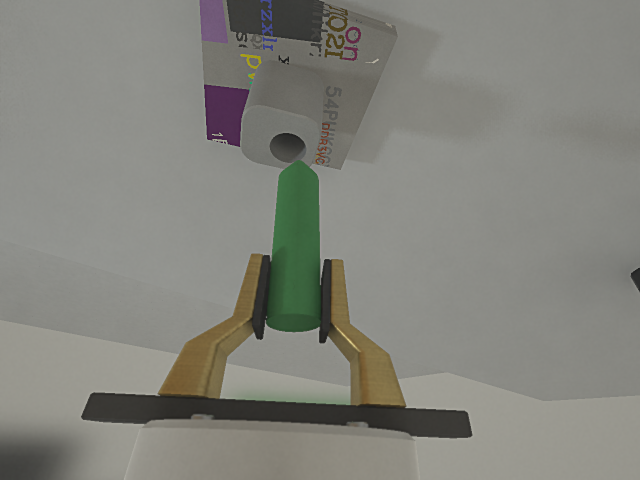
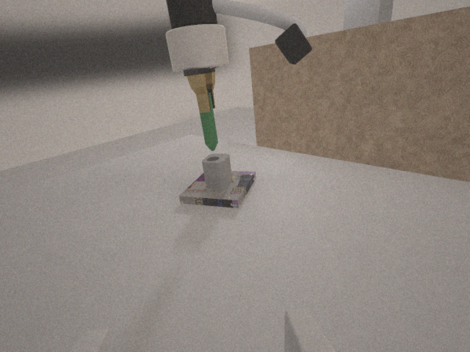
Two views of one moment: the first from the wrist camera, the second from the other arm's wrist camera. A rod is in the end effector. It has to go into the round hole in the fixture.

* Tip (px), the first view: (299, 164)
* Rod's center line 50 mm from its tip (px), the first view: (296, 257)
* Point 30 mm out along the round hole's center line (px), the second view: (209, 138)

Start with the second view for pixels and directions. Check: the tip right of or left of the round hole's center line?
Right

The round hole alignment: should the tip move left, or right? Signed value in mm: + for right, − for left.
-1.9
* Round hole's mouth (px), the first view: (288, 148)
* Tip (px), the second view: (212, 150)
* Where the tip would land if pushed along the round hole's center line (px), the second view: (214, 160)
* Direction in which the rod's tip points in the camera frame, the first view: [-0.02, -0.83, 0.56]
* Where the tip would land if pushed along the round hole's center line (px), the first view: (301, 143)
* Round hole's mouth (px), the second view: (212, 158)
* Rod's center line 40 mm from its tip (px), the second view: (208, 121)
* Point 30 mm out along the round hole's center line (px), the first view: (281, 193)

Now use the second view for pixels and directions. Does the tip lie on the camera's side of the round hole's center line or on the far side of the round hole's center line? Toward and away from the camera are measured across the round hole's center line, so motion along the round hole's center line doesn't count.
Camera's side

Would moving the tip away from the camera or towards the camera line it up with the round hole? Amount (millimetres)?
Away, 7.4 mm

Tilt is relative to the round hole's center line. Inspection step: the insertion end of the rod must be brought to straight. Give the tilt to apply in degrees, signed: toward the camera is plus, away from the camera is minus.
3°

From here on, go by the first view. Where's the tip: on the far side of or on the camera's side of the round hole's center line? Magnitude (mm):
Camera's side, 4.5 mm

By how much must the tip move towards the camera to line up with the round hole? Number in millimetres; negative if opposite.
-4.5
